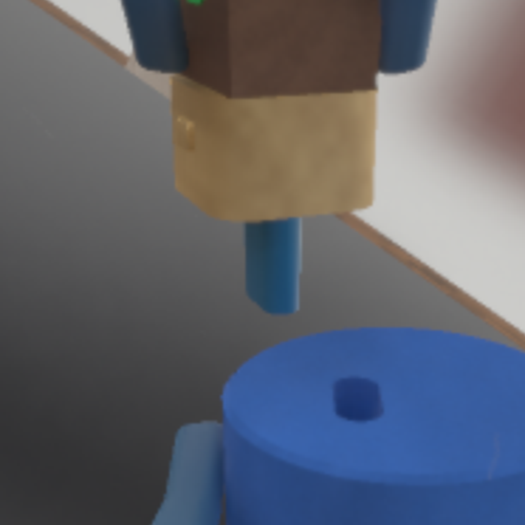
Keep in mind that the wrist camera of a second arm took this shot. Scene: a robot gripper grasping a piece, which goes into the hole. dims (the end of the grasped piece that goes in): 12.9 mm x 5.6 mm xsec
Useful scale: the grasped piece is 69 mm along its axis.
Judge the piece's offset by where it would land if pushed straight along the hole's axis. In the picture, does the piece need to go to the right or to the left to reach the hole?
It needs to go to the right.
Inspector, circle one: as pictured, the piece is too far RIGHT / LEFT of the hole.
Left
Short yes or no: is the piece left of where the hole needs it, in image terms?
Yes
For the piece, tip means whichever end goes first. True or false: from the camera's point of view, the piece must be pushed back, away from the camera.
False
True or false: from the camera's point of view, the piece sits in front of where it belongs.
False
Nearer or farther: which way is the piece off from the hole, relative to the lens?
Farther
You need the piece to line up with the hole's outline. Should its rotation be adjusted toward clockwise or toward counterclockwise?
It should be adjusted toward clockwise.
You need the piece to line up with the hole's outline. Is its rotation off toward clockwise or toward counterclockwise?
It's off toward counterclockwise.
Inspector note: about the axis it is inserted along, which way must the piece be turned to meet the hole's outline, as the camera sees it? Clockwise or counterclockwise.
clockwise
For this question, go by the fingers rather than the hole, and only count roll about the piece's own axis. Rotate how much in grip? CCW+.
-23°
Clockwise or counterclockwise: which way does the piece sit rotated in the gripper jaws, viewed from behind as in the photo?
Counterclockwise
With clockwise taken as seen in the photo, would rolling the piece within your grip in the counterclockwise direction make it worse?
Yes
